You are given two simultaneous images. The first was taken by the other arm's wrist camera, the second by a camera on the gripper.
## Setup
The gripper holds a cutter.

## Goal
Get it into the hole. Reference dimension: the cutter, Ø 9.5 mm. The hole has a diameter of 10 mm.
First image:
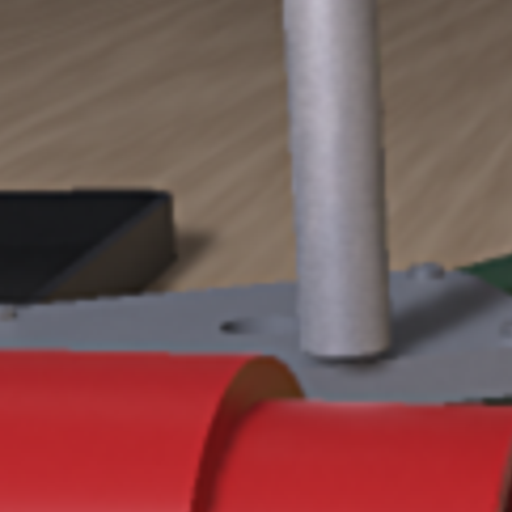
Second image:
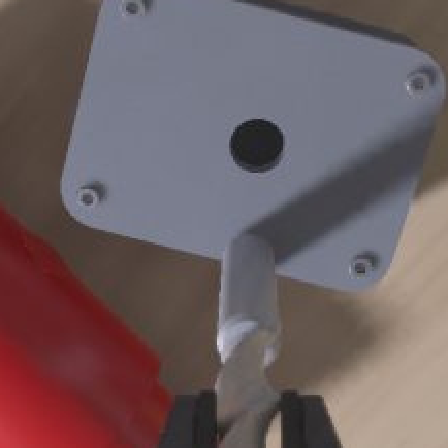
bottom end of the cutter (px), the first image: (347, 354)
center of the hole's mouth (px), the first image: (265, 325)
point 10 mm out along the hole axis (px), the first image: (260, 236)
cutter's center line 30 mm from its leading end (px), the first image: (333, 63)
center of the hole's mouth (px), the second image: (257, 146)
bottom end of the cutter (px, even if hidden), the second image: (248, 257)
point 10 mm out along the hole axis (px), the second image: (257, 158)
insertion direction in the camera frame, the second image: [0.02, -0.28, 0.96]
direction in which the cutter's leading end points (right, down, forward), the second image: [0.02, -0.28, 0.96]
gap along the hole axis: 1 mm
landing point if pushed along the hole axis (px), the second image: (248, 256)
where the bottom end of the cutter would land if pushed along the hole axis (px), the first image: (347, 359)
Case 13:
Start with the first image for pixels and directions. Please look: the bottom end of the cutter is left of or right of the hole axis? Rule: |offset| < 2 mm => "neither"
right
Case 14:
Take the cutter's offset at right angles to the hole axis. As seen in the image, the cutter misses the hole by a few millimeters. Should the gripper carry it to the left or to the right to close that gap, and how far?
To the left, 9 mm
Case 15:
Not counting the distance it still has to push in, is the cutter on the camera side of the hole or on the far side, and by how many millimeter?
On the camera side, 19 mm.
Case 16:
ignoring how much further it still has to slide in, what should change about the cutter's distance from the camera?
make it farther
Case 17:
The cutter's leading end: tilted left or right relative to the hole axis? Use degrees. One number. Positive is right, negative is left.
0.0
